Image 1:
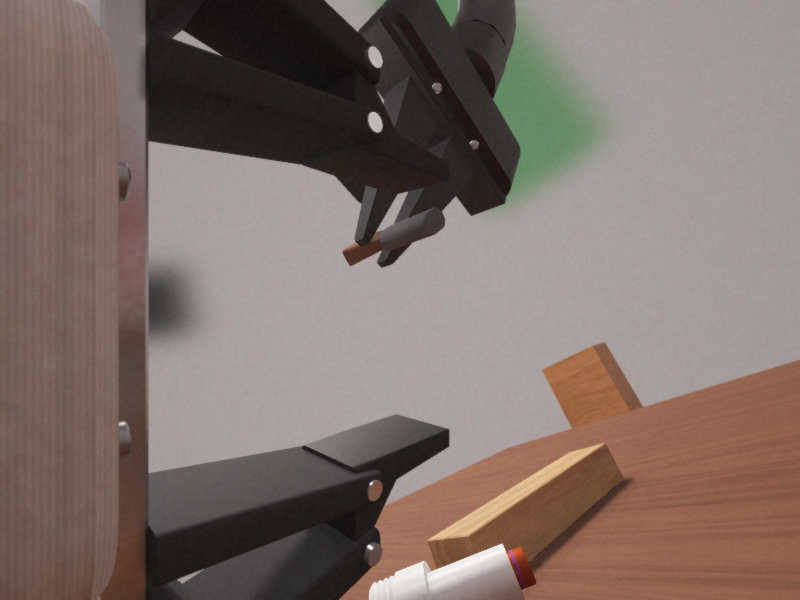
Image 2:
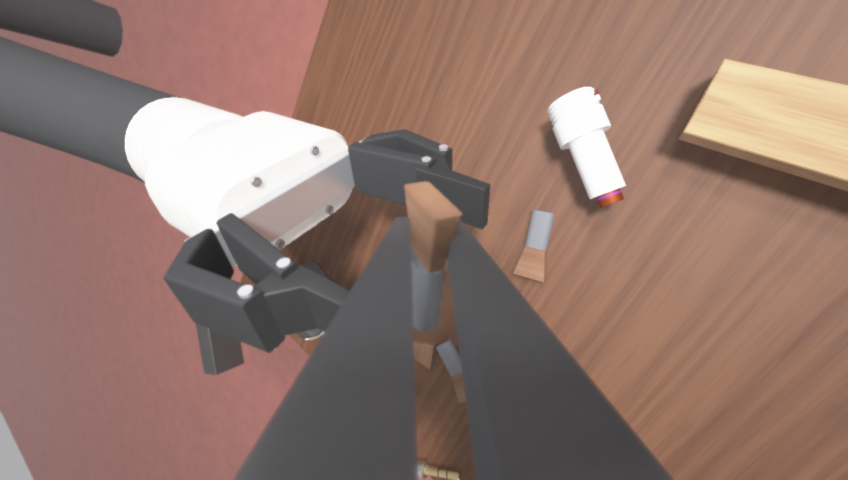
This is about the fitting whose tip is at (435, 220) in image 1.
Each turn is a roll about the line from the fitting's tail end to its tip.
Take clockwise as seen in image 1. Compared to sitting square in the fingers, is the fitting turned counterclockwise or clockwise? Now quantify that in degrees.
Clockwise, 22°
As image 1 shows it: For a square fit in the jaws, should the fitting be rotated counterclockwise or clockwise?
Counterclockwise
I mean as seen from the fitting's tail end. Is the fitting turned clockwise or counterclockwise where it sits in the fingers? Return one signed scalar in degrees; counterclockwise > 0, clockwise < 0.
22
